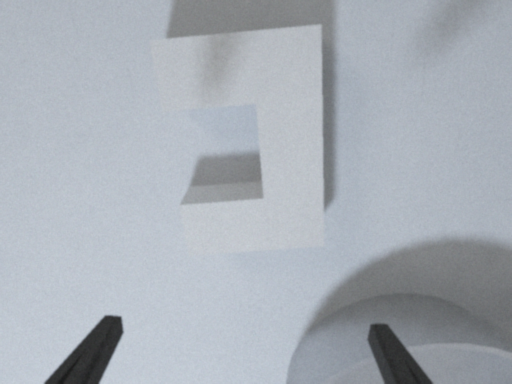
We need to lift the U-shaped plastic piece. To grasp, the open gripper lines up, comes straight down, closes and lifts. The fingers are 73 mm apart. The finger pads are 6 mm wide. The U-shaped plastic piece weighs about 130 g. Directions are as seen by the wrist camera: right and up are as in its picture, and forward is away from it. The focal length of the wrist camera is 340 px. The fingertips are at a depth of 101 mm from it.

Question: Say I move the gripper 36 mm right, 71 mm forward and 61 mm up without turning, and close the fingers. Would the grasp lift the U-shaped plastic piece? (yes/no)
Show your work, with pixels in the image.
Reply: Open fingertips: (249, 148) and (393, 153)
Their height above the table: 13 mm
Way in: clear.
The fingers overlap it by 13 mm from their tips.
Width at the pads: 29 mm
Once gripped, the pads press on it about 5° from head-on.
Weight: about 130 g
Center of mass: (257, 147), 16 mm horizontally from the middle of where it's gripped
The pads can hold that.
Answer: yes
